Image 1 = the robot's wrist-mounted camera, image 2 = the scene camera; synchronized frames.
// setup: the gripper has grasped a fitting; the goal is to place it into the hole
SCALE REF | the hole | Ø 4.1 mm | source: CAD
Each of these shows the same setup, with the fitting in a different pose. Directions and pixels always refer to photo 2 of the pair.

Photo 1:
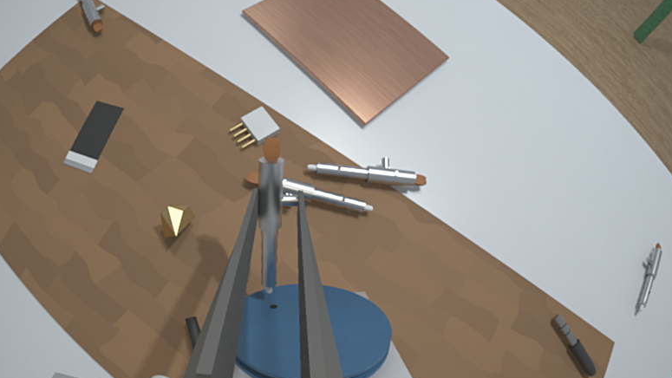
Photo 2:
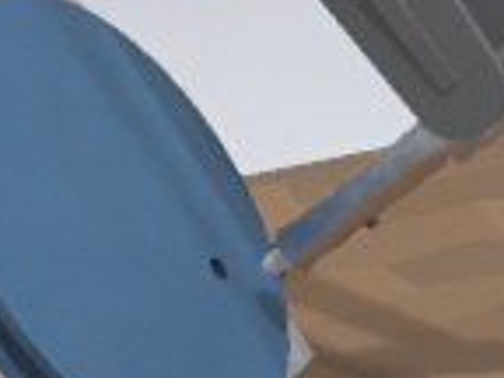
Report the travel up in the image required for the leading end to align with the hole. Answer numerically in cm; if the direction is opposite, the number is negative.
0.4
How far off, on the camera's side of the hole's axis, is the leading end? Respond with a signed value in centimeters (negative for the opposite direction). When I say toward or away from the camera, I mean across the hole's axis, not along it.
-0.3
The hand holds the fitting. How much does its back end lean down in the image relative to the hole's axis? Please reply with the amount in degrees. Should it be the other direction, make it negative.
-6
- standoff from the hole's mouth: 0.6 cm

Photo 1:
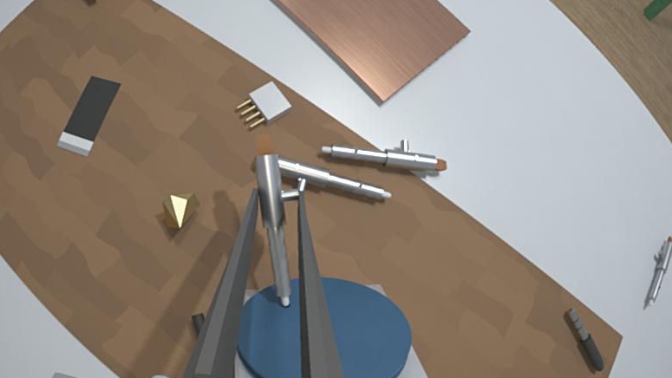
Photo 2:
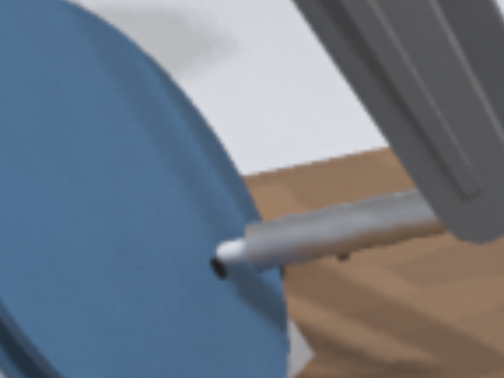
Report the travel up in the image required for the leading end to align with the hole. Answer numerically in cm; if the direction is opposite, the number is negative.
-0.2
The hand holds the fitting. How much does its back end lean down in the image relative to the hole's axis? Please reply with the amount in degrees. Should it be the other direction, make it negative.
18
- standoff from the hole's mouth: 0.1 cm

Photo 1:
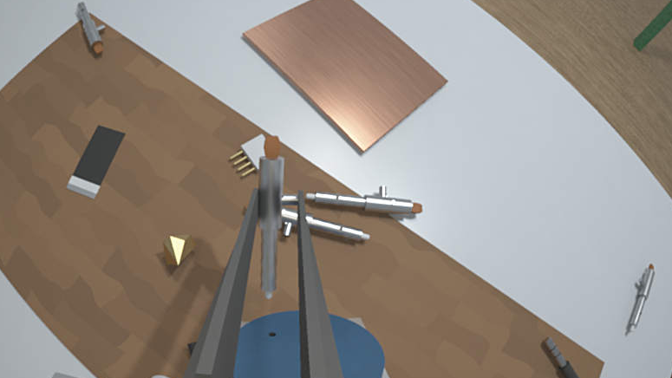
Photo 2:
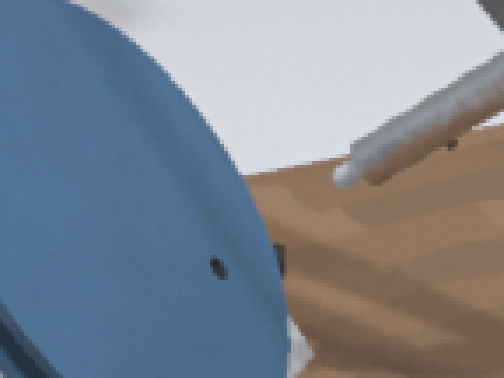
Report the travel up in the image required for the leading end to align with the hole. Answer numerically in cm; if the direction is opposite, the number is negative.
-0.2
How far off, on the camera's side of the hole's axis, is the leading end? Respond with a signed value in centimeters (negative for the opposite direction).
-0.2
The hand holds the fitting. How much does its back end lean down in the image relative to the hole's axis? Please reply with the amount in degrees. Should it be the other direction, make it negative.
0
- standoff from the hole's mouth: 2.6 cm
